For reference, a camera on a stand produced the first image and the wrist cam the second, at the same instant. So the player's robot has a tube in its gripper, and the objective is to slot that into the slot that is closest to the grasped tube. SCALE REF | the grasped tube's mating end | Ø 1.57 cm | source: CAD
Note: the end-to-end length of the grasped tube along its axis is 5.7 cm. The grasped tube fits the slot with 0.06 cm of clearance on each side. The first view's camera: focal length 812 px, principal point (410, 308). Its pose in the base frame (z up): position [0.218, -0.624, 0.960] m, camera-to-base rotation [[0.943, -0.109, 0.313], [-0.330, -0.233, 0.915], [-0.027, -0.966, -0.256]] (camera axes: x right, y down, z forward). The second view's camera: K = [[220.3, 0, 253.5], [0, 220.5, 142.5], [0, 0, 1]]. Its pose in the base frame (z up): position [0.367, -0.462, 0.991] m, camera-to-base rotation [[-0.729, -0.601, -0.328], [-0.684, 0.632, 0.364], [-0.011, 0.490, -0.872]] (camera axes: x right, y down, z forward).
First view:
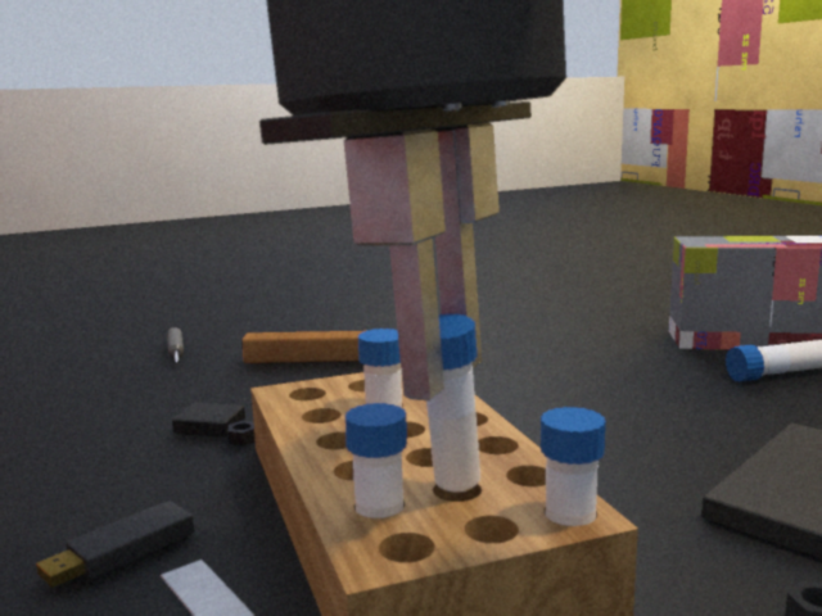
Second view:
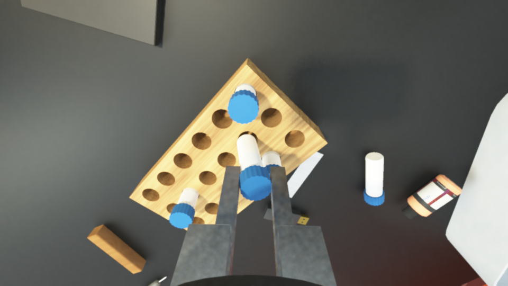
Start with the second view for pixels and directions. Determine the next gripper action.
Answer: Tilt the tube's rear end 8 degrees to the left, pivoting on its tip. Move the tube 1 mm to the right. Then guide it straight in.
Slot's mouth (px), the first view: (457, 489)
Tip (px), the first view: (457, 479)
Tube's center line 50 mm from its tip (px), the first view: (445, 346)
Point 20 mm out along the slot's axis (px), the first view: (456, 435)
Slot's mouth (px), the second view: (247, 140)
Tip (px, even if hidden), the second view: (246, 142)
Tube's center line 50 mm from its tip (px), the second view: (254, 181)
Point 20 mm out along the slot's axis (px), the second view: (246, 152)
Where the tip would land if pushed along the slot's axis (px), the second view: (246, 140)
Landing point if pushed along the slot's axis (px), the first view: (457, 488)
